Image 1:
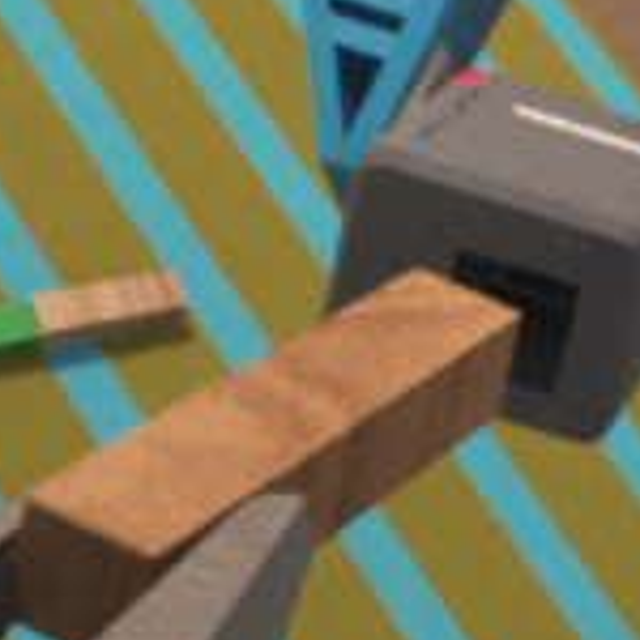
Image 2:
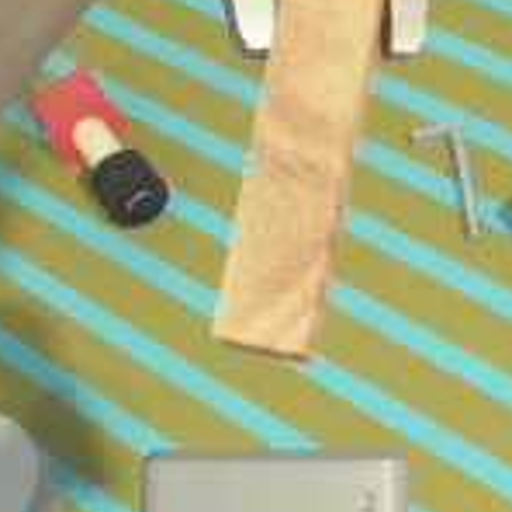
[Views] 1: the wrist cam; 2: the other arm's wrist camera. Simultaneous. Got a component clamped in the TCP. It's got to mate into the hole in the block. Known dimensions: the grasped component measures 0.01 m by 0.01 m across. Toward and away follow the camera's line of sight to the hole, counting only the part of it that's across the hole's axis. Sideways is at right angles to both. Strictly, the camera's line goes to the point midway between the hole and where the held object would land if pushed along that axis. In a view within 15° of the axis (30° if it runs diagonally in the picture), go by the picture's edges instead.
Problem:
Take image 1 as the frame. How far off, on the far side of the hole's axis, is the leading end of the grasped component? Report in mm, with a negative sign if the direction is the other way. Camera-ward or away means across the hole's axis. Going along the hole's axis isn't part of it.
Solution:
-2.9
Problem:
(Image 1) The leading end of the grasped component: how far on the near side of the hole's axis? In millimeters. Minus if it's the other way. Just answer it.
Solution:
2.9
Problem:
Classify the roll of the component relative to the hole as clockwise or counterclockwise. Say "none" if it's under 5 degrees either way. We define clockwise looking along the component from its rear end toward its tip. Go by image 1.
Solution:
none
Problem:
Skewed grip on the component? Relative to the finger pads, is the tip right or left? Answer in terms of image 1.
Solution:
Right
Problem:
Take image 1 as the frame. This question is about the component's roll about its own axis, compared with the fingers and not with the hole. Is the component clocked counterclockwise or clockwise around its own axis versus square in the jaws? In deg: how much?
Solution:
Clockwise, 18.4 degrees
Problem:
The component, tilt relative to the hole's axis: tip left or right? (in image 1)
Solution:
Right
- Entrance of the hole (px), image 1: (505, 322)
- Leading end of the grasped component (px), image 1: (459, 341)
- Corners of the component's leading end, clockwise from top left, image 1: (418, 266), (523, 312), (499, 415), (396, 368)
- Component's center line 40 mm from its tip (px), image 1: (91, 580)
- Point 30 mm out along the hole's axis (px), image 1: (354, 500)
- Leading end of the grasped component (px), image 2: (264, 352)
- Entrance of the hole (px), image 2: (263, 450)
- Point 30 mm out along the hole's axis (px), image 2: (262, 183)
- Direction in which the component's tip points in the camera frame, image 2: [-0.20, 0.98, -0.01]
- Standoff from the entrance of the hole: 10.6 mm
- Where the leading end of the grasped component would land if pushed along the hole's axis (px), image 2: (264, 449)
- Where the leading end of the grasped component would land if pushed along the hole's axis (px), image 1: (506, 286)
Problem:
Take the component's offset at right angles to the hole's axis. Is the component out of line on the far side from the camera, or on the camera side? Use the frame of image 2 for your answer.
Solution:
On the camera side, 3.5 mm.
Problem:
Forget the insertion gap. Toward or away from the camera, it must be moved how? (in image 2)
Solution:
Away from the camera
